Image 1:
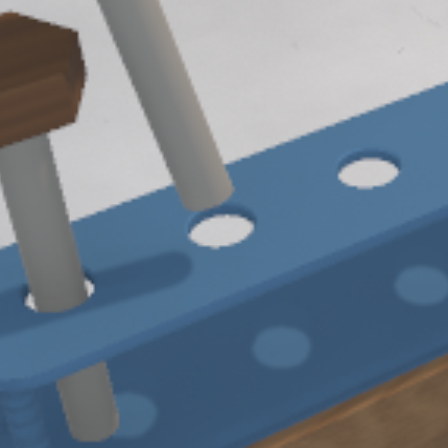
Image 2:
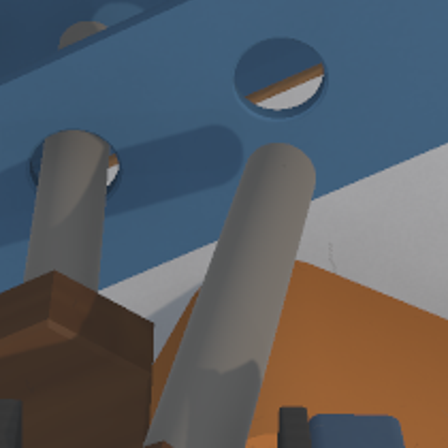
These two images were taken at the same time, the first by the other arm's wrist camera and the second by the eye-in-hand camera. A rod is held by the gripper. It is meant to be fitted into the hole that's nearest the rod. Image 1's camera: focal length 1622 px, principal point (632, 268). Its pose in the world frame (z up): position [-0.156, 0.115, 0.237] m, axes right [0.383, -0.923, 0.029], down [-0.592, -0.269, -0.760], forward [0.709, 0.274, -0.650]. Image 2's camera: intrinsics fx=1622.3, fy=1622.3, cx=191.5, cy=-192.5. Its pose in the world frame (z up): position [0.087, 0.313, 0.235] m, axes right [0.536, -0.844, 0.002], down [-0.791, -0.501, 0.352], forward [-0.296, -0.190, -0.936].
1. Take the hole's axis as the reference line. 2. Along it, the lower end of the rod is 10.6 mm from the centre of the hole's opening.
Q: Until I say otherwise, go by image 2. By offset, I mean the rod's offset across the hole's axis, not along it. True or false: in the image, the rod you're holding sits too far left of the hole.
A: True
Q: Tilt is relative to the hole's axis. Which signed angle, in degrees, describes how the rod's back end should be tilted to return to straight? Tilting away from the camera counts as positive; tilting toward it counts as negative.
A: +8°
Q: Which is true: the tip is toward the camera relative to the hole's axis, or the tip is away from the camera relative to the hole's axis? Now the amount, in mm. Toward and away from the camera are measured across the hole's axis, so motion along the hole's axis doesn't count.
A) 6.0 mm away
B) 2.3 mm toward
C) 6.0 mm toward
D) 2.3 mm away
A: A
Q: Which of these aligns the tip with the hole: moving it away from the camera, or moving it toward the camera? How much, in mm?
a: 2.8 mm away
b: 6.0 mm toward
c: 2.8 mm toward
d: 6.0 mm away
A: b
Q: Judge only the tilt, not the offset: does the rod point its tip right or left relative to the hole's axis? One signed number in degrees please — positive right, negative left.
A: 11
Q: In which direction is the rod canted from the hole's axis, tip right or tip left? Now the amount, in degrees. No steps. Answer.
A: 11 deg right
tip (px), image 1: (208, 195)
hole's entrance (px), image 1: (220, 224)
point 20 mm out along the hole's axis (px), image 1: (202, 123)
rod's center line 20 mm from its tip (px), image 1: (162, 85)
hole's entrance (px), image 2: (279, 80)
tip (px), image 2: (280, 175)
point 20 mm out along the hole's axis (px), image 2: (289, 176)
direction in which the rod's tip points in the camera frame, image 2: [0.20, -0.24, 0.95]
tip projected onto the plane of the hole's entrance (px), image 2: (275, 125)
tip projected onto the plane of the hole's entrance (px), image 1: (217, 248)
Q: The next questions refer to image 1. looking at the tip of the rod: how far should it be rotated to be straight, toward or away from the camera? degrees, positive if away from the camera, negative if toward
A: +8°
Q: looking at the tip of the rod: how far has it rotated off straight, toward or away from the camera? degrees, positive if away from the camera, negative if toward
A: -8°
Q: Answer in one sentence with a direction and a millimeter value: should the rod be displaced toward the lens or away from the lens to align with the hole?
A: It should be displaced 6.0 mm away from the lens.
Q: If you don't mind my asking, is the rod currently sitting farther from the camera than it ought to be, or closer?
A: closer
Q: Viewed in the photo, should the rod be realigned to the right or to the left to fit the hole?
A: Right
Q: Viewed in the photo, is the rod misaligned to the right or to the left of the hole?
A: Left
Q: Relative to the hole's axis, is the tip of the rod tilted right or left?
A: right
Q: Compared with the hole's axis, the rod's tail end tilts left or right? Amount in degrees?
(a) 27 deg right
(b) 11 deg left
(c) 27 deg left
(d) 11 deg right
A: b
